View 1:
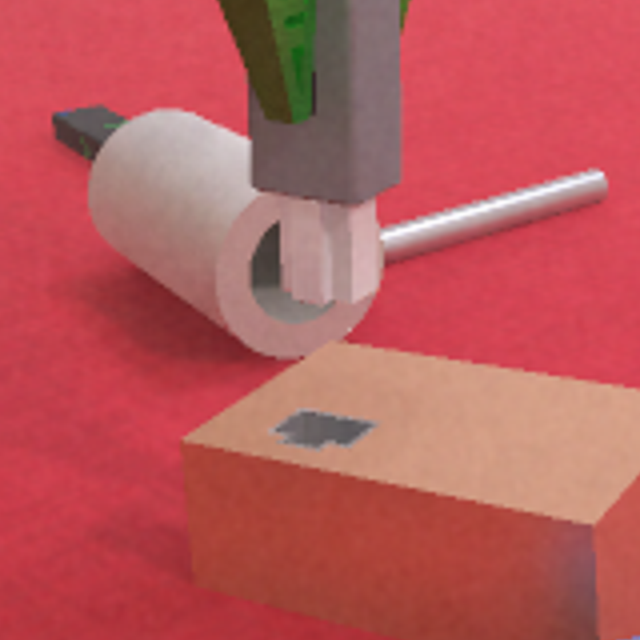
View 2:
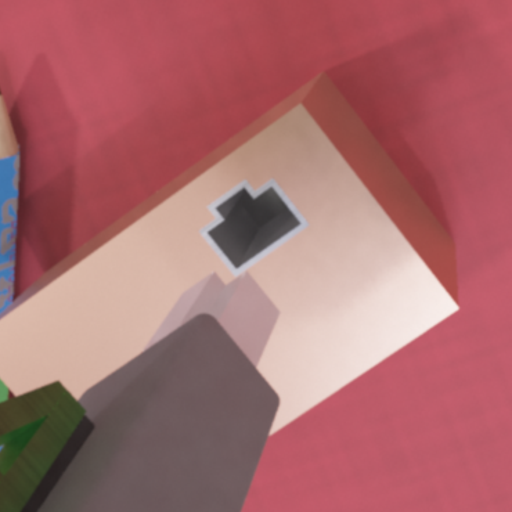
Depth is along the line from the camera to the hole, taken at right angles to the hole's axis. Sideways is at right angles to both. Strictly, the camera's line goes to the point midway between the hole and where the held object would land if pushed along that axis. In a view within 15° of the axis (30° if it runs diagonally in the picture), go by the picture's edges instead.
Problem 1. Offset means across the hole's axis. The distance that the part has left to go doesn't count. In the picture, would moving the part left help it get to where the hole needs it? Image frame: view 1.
Yes
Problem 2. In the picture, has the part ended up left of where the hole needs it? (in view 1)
No
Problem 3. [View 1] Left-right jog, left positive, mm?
2 mm
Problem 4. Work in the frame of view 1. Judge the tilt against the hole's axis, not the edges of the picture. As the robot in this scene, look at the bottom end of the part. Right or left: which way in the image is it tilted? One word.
left
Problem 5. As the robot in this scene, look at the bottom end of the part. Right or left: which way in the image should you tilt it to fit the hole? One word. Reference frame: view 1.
right
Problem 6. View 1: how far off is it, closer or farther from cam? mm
farther, 2 mm
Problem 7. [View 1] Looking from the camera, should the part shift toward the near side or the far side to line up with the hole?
Near side
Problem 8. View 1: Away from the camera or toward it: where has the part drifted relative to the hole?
Away from it
